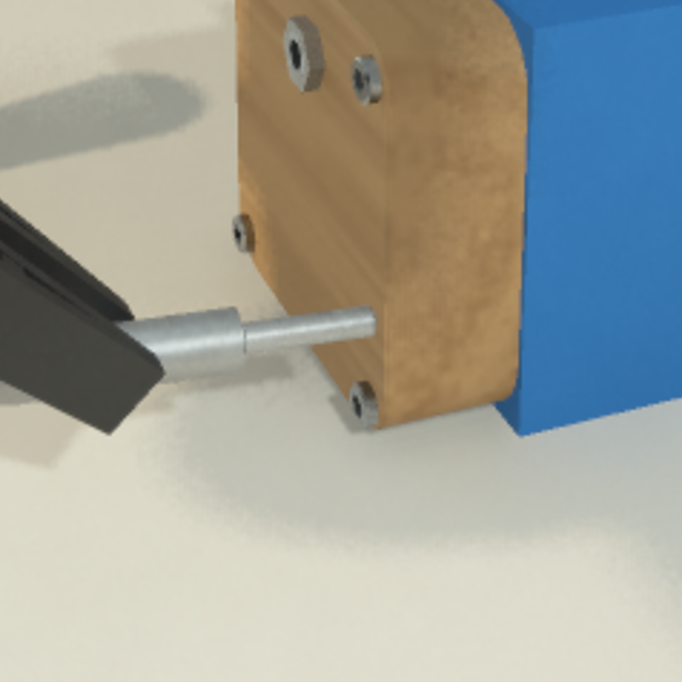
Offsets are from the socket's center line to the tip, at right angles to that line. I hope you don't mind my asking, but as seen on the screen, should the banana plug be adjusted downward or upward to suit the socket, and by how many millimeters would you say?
Upward, 36.9 mm

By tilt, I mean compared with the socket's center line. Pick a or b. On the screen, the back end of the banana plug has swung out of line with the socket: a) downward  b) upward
b

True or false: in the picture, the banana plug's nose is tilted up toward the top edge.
False

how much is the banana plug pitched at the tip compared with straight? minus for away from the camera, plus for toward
+5°

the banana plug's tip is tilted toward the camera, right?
yes

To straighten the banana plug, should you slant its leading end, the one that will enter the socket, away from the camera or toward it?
away

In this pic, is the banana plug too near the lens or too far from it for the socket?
Too near
